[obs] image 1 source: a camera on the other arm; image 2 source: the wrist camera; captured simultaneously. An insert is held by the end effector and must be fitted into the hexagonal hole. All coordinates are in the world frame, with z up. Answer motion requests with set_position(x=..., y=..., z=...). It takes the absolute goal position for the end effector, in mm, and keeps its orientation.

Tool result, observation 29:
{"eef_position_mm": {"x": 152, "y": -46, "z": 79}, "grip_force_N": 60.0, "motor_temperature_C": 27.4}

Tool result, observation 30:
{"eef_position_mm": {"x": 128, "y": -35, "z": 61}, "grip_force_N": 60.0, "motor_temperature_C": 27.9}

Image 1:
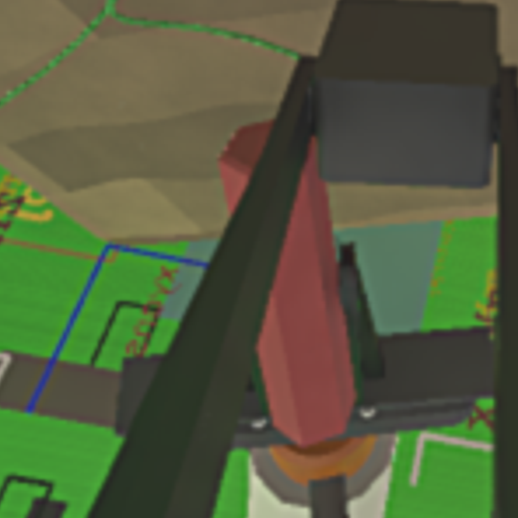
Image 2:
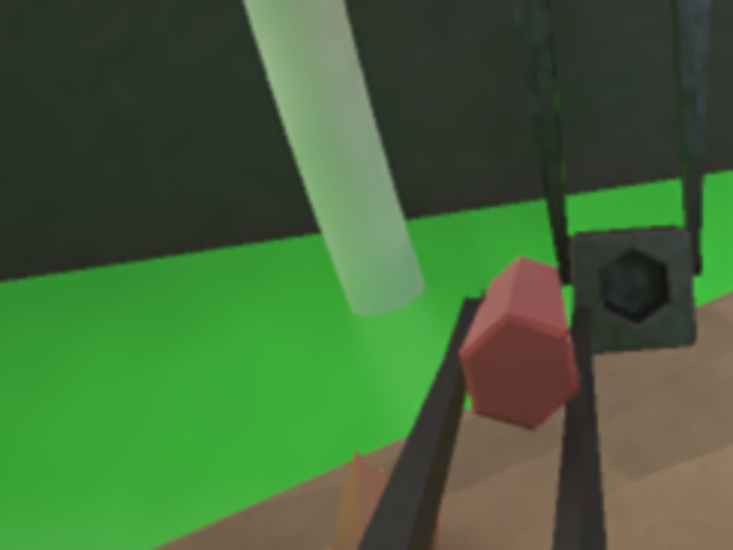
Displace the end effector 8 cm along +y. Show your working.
Now at {"x": 128, "y": -35, "z": 61}
Move by {"x": 0, "y": 80, "z": 0}
x: 128 + 0 = 128
y: -35 + 80 = 45
z: 61 + 0 = 61
Final answer: set_position(x=128, y=45, z=61)
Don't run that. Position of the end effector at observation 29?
{"x": 152, "y": -46, "z": 79}
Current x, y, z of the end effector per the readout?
{"x": 128, "y": -35, "z": 61}
